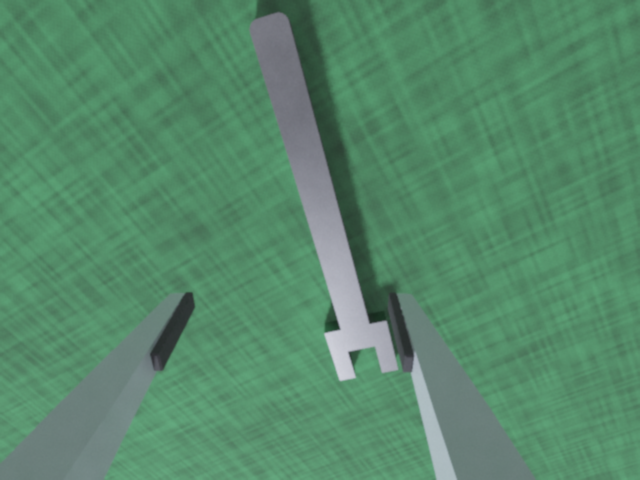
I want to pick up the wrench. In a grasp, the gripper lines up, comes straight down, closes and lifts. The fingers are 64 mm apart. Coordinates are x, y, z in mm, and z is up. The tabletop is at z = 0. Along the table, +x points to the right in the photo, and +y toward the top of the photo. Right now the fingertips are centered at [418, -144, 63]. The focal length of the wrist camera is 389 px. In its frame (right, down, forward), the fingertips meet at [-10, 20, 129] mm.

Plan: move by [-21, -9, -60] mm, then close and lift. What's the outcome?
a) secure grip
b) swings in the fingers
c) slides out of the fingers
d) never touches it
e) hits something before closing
e

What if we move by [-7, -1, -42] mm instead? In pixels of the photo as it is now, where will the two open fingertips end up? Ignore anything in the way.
[209, 244] and [358, 244]

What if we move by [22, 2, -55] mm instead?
[279, 225] and [419, 225]
